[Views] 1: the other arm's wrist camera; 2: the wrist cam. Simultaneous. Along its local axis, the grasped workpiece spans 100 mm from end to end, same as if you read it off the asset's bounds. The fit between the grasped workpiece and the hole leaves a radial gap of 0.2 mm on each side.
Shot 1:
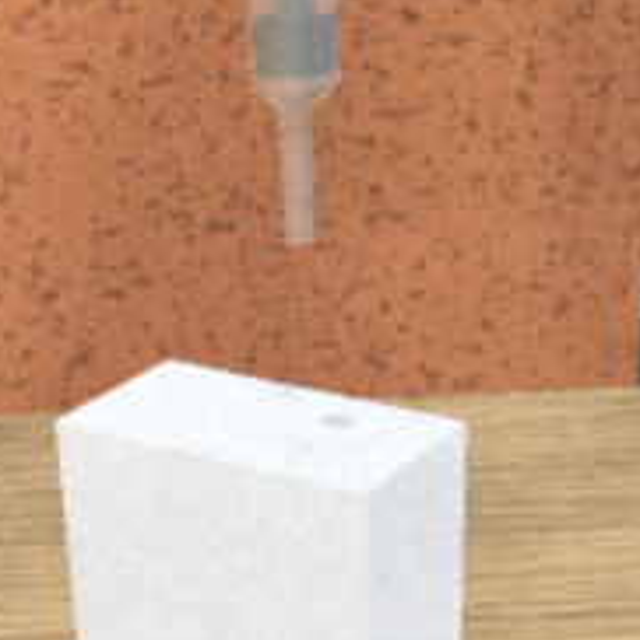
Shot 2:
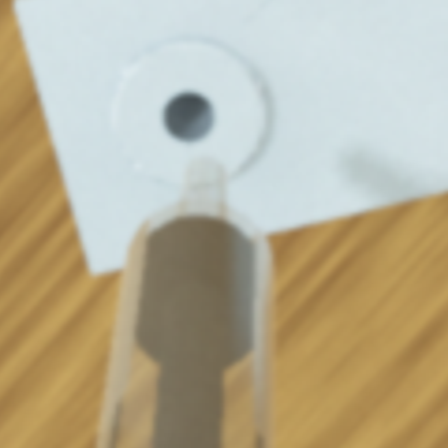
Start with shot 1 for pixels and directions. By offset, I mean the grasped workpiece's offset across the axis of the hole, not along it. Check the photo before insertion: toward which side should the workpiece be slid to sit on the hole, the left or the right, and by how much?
The right, 4 mm
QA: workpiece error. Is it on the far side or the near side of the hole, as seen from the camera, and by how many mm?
Near side, 1 mm
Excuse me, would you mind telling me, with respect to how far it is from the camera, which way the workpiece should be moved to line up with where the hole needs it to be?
Farther from the camera
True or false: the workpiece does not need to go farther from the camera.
False
